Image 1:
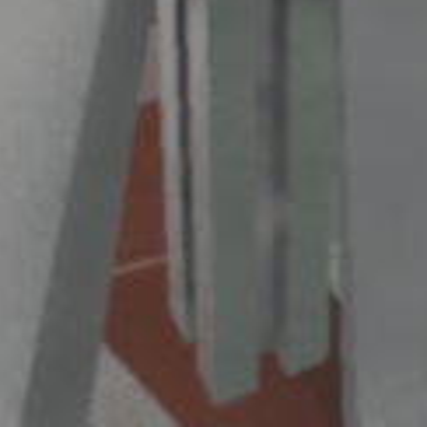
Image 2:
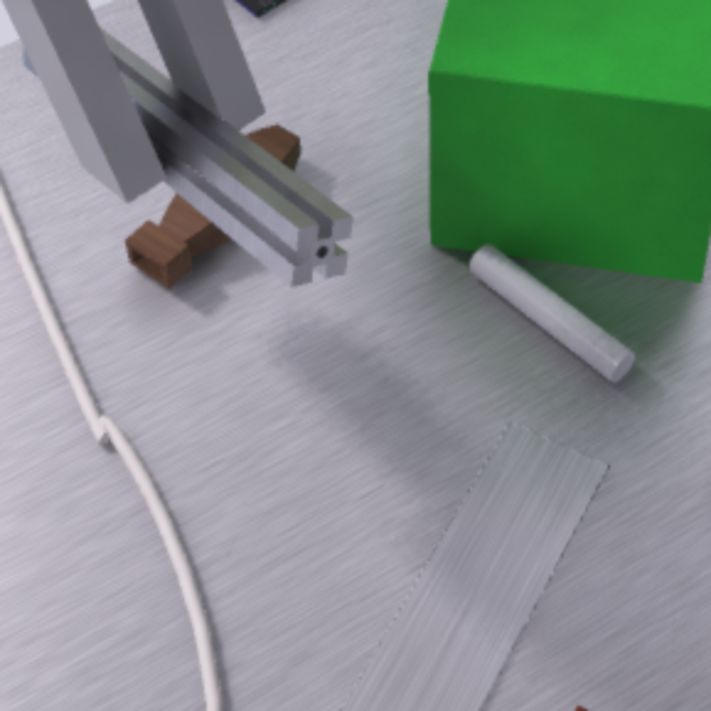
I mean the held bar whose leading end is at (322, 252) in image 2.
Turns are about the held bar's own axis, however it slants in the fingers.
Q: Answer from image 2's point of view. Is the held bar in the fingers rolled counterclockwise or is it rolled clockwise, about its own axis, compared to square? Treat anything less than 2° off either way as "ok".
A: clockwise
